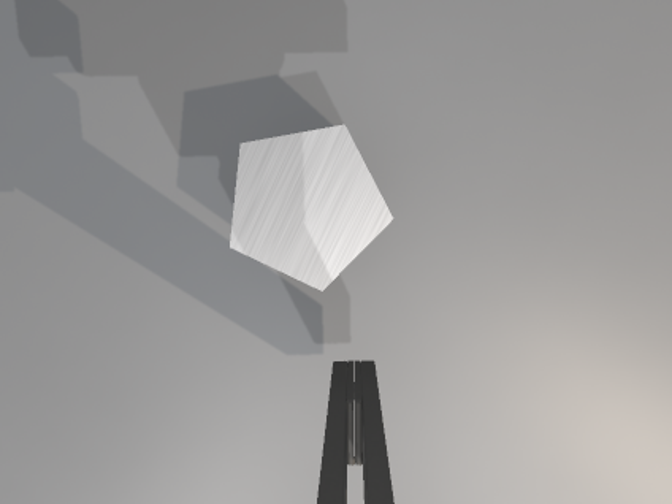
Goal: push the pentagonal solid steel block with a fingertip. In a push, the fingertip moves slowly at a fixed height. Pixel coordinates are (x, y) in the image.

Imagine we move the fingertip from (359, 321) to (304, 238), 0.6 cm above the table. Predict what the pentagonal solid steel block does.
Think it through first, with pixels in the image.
In the image, it goes mostly up.
The center of mass is at (310, 205).
The push's line passes left of the center of mass.
Pushing up, left of the center of mass, turns it clockwise.
Answer: It slides, and turns clockwise by about 25° (seen from above).
